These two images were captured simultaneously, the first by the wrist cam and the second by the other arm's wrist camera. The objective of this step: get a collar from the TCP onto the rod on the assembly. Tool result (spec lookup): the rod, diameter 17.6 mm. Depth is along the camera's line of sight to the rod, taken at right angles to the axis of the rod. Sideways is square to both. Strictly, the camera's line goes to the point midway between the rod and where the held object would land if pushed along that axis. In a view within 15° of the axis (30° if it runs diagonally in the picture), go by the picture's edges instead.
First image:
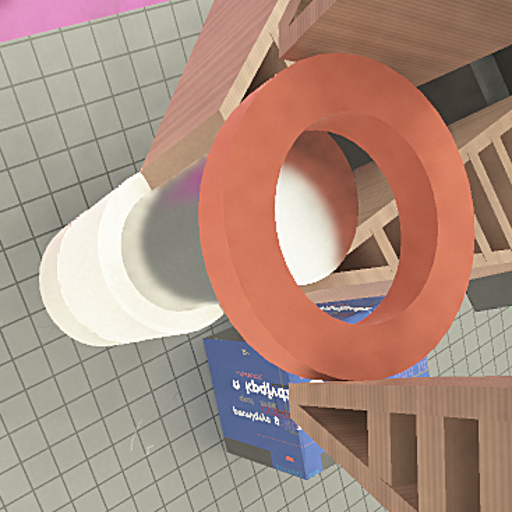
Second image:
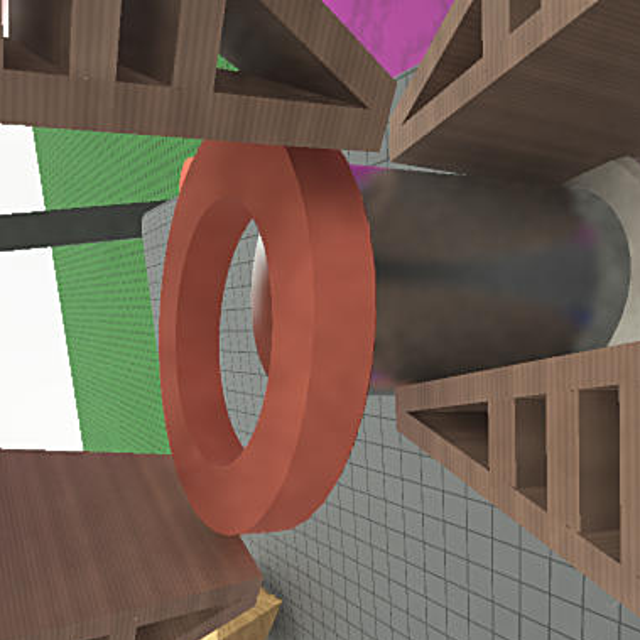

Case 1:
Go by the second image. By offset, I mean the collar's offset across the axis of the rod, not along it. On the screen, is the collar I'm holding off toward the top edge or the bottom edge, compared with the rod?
bottom
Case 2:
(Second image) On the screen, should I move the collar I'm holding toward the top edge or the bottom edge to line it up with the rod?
top
